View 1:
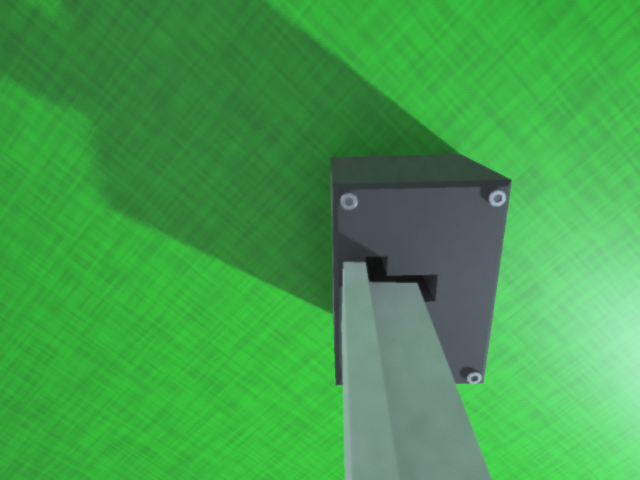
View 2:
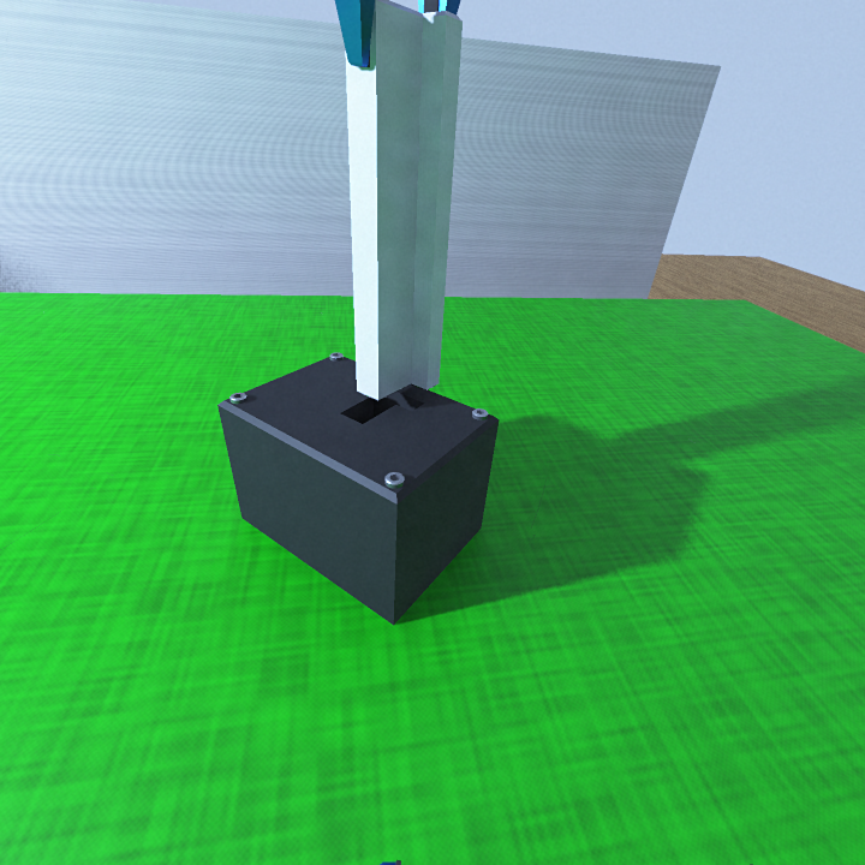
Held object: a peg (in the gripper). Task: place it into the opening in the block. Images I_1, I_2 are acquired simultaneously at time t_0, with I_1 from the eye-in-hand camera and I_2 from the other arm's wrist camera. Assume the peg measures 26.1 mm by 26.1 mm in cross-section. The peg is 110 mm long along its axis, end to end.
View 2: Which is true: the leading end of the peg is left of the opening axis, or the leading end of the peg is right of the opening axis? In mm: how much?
Right, 5.8 mm
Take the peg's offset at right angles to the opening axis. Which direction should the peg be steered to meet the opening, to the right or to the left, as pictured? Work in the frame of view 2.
It should be steered to the left.
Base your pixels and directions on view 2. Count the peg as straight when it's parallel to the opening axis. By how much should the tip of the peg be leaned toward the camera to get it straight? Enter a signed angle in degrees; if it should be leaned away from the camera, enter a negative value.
-2°
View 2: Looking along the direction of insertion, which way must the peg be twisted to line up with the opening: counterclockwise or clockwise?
counterclockwise
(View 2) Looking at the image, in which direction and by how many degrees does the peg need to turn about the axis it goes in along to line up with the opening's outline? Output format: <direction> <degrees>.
counterclockwise 2
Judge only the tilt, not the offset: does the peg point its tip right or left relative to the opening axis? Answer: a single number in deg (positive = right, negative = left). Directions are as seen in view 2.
0
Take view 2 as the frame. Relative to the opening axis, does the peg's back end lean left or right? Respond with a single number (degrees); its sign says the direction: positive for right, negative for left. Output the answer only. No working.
0
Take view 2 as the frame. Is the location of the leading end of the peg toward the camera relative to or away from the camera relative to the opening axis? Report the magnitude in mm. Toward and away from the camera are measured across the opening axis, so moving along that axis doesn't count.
Away, 6.5 mm
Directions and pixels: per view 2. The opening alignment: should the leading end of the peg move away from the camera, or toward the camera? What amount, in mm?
Toward, 6.5 mm
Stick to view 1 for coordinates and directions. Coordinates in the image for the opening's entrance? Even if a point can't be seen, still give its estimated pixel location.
(400, 288)
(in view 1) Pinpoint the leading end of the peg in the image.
(378, 294)
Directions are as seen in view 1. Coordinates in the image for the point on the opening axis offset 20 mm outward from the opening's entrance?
(411, 317)
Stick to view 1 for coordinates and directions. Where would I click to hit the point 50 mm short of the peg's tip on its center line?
(398, 394)
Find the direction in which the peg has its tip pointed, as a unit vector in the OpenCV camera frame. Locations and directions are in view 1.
[0.04, -0.38, 0.92]
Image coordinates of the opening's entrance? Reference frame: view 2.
(375, 404)
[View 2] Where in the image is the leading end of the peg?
(391, 386)
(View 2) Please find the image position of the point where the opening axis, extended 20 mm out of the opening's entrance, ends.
(375, 355)
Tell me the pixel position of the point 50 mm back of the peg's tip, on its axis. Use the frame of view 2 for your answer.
(392, 249)
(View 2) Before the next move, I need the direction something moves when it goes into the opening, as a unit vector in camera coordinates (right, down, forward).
[-0.06, 0.83, 0.55]
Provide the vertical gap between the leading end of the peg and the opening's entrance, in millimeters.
4.3 mm
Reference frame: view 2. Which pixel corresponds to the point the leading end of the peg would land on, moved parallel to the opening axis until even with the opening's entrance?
(391, 396)
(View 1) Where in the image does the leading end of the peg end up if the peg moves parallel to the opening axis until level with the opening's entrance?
(377, 288)
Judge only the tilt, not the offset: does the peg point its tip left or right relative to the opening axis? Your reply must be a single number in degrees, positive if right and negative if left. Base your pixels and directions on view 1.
2
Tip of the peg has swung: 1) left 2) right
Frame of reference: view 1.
2
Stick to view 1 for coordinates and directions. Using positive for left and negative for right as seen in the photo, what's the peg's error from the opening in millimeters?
+8.2 mm
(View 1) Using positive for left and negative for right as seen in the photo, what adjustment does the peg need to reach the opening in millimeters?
-8.2 mm
